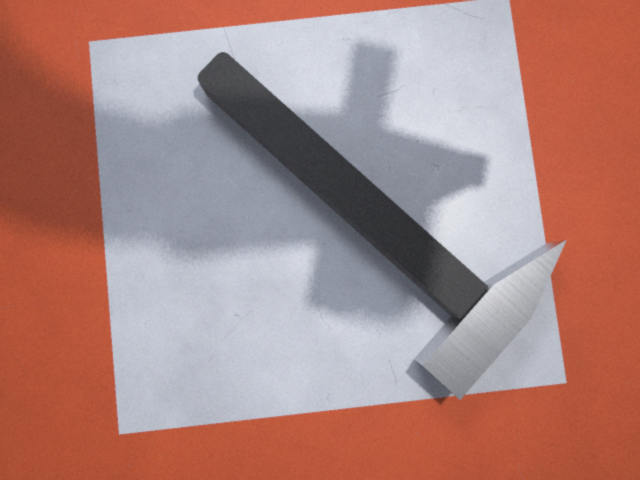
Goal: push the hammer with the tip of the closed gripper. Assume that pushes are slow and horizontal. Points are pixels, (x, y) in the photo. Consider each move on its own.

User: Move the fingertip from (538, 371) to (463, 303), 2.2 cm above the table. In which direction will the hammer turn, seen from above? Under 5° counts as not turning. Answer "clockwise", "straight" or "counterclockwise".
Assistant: straight

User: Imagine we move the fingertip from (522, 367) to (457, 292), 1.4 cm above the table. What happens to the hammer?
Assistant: It slides along with almost no turn.

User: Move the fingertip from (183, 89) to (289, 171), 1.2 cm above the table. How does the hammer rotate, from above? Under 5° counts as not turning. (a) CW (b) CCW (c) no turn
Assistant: c
